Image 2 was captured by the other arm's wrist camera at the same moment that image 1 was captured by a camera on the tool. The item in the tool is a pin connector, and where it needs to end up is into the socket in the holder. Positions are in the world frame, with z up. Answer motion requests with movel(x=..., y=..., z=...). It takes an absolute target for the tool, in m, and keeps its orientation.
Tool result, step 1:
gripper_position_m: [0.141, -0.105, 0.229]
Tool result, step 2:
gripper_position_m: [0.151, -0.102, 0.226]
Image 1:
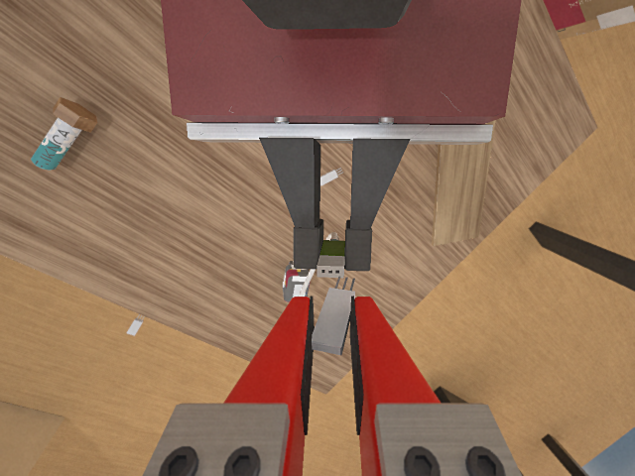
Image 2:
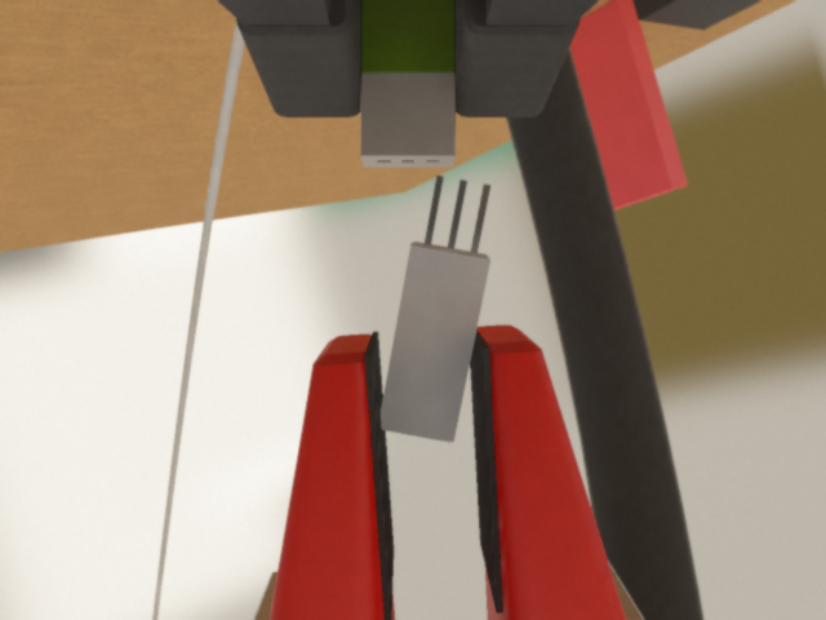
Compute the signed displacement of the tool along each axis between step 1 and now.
[0.010, 0.003, -0.003]
